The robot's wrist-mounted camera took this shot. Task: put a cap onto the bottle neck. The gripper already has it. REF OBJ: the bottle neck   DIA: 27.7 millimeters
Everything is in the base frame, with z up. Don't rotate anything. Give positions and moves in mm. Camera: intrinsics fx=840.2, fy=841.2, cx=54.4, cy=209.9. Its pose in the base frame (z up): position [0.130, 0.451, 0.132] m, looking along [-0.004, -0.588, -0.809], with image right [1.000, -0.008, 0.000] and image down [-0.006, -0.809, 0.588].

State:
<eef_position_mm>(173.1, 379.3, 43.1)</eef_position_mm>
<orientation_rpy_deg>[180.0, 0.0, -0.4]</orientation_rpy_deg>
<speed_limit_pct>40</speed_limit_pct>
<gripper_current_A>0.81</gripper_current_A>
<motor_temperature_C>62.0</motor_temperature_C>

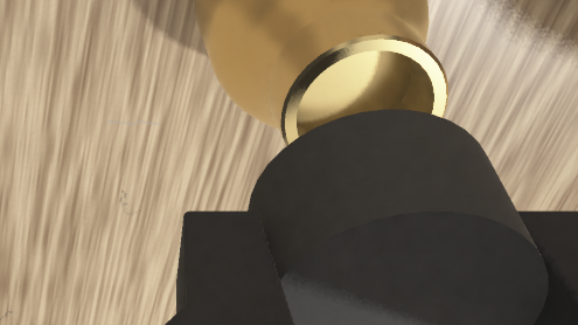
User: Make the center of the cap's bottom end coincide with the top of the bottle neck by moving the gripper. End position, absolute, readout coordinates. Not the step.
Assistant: (181.3, 378.5, 15.5)
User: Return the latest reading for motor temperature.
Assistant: 62.0 C
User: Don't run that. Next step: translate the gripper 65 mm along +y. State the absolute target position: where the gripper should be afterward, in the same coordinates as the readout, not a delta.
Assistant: (173.1, 444.3, 43.1)
